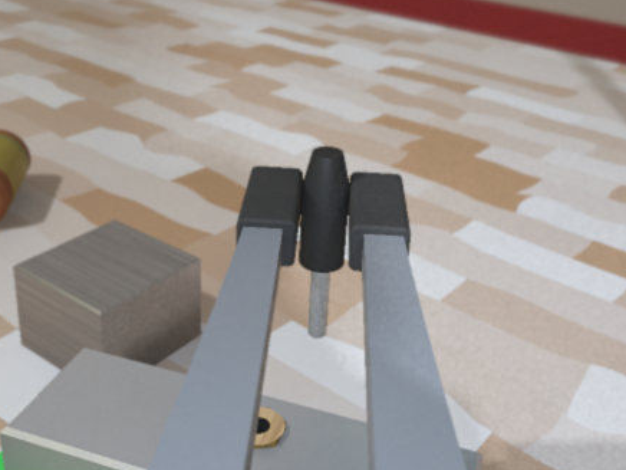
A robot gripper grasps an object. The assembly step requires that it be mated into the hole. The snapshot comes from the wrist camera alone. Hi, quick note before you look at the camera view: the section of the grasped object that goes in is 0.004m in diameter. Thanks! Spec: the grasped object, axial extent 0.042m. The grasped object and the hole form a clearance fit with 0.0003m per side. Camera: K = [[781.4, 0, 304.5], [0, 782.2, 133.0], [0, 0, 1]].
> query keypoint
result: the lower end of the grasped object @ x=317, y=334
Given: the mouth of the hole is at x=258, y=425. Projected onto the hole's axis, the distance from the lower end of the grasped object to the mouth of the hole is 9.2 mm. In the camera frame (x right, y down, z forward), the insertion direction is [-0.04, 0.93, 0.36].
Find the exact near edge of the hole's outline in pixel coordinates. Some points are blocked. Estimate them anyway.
x=257, y=434
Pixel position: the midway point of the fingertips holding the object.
x=325, y=189
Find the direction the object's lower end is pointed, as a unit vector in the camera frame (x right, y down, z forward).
[-0.05, 0.93, 0.36]
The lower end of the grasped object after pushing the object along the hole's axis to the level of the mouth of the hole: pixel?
x=314, y=370
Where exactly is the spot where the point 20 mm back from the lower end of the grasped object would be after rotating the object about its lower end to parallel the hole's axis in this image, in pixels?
x=321, y=252
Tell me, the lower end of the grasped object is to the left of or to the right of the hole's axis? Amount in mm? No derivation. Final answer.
11 mm right
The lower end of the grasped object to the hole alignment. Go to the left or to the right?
Left
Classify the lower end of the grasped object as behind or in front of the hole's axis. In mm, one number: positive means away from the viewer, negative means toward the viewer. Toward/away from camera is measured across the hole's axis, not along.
17
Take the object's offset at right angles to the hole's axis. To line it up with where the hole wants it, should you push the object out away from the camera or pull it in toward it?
Pull in
